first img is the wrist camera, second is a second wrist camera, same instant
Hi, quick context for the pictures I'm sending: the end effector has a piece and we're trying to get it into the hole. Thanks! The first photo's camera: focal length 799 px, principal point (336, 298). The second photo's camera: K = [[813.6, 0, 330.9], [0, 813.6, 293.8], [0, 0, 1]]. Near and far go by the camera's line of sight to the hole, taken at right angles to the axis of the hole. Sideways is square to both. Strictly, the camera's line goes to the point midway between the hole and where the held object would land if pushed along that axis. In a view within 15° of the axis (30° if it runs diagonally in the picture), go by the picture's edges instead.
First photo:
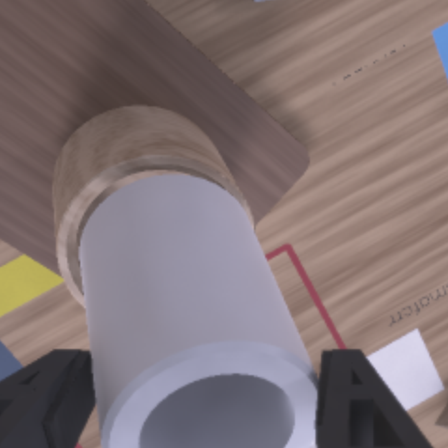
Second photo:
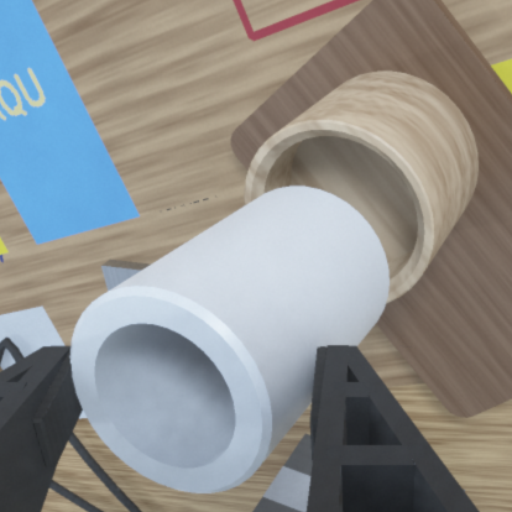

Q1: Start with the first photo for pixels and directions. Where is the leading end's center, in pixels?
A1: (169, 251)
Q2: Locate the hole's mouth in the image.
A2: (160, 249)
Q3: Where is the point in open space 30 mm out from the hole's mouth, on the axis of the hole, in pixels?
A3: (183, 322)
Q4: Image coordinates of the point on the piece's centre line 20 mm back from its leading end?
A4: (186, 312)
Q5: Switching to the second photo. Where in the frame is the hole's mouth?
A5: (334, 220)
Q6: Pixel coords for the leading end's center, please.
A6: (307, 270)
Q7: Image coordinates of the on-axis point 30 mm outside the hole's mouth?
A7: (265, 292)
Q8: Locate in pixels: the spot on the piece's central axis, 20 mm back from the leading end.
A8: (259, 312)
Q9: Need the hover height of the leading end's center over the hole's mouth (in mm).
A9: 11.8
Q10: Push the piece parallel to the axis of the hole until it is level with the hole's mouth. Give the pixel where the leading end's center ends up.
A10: (331, 243)
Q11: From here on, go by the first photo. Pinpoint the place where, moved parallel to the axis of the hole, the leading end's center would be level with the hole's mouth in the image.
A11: (160, 226)
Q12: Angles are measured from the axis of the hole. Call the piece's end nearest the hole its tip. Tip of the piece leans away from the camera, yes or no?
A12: No
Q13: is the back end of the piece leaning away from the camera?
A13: yes
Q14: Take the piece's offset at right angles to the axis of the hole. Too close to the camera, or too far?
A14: Too close.
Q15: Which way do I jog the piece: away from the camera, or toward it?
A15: away
